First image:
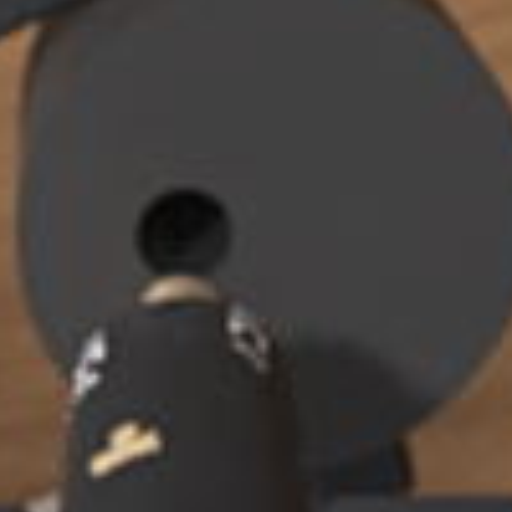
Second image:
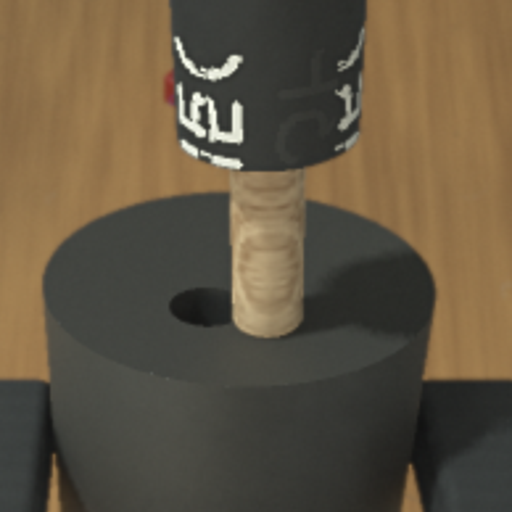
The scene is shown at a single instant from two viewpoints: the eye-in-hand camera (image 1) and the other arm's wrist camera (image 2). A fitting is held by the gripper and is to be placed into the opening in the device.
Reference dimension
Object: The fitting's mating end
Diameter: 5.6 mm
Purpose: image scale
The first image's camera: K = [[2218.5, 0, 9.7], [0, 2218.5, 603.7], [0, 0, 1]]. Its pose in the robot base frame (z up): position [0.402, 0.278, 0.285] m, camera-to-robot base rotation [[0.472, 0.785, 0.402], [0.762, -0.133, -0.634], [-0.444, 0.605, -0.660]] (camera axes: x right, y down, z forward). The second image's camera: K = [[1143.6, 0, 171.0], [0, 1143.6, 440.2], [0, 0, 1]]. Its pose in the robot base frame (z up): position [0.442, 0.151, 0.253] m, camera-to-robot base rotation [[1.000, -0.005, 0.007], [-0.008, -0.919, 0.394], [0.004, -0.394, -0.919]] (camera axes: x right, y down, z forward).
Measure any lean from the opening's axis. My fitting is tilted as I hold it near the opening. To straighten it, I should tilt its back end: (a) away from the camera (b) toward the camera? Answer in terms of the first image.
a
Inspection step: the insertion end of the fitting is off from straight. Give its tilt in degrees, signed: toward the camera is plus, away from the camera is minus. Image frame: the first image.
-2.4°
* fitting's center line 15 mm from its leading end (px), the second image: (267, 144)
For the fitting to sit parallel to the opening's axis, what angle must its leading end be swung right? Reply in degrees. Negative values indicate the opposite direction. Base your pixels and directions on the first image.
-2.8
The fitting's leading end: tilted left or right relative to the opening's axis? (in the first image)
right
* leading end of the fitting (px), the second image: (267, 318)
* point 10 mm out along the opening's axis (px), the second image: (209, 194)
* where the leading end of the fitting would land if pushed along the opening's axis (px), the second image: (267, 322)
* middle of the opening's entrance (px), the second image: (207, 306)
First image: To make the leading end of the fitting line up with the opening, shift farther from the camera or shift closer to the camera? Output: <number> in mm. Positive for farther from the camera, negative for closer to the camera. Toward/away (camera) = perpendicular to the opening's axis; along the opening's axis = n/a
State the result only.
-5
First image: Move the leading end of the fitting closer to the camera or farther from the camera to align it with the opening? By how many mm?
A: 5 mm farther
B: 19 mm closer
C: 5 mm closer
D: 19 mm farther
C
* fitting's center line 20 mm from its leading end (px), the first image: (183, 426)
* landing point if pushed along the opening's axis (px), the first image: (182, 314)
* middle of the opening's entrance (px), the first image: (184, 235)
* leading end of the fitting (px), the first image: (182, 316)
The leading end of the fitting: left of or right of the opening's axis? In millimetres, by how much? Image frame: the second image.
5 mm right
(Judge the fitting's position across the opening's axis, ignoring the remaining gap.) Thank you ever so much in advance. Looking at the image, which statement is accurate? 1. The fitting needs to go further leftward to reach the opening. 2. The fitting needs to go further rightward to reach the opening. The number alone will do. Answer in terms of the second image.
1
